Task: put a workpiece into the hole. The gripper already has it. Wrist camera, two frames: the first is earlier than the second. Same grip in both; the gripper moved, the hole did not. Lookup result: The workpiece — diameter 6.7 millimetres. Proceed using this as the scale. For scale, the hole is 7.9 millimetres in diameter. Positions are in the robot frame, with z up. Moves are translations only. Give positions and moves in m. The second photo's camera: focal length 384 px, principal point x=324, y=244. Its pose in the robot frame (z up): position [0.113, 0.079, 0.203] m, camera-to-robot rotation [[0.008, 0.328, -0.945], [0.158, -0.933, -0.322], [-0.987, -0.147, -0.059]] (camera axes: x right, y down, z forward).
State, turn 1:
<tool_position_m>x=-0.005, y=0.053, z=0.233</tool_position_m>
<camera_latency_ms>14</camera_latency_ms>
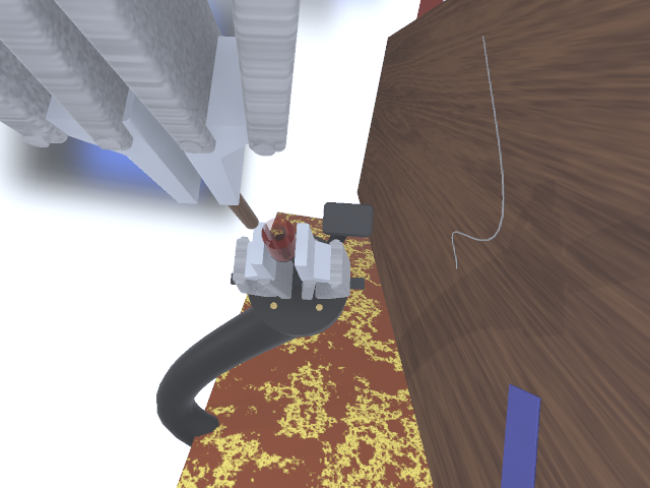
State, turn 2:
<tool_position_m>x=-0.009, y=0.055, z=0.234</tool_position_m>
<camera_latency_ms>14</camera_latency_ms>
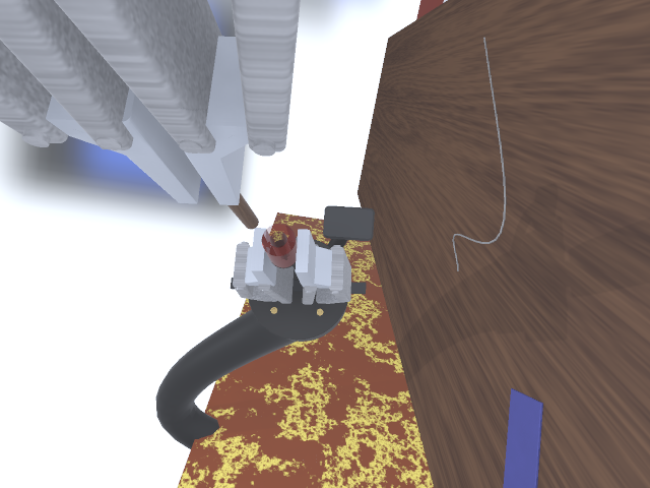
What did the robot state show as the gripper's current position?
x=-0.009, y=0.055, z=0.234
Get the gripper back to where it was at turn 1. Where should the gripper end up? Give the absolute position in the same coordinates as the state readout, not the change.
x=-0.005, y=0.053, z=0.233
